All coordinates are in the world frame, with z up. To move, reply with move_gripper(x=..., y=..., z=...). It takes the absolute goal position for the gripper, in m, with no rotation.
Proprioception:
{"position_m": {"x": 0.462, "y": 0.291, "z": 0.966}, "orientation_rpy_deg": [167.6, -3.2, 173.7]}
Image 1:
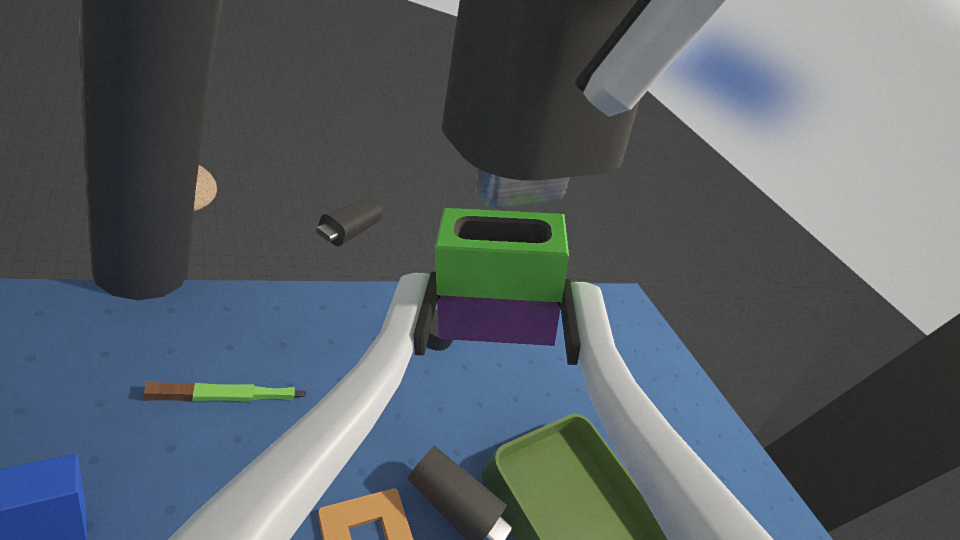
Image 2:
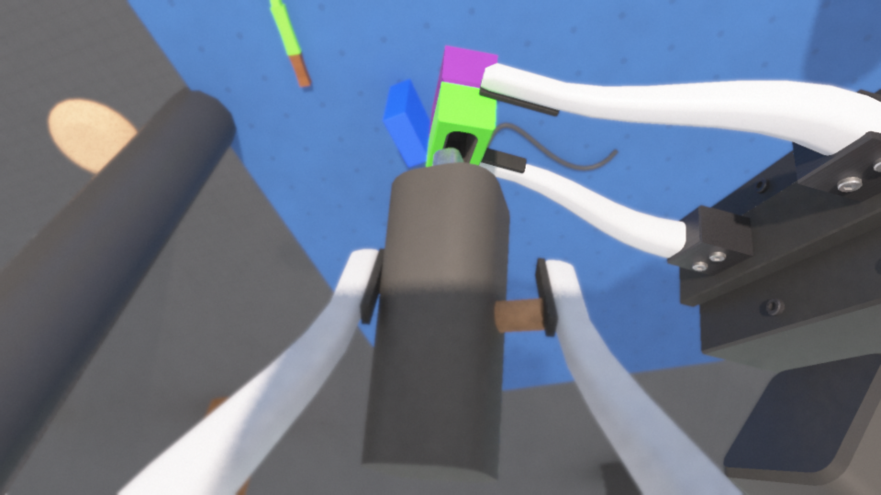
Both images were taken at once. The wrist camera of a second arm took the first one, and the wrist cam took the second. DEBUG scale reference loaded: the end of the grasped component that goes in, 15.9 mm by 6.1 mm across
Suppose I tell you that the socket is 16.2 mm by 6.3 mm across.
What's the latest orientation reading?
[167.6, -3.2, 173.7]
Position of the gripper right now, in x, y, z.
{"x": 0.462, "y": 0.291, "z": 0.966}
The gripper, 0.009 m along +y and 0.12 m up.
move_gripper(x=0.462, y=0.300, z=1.086)
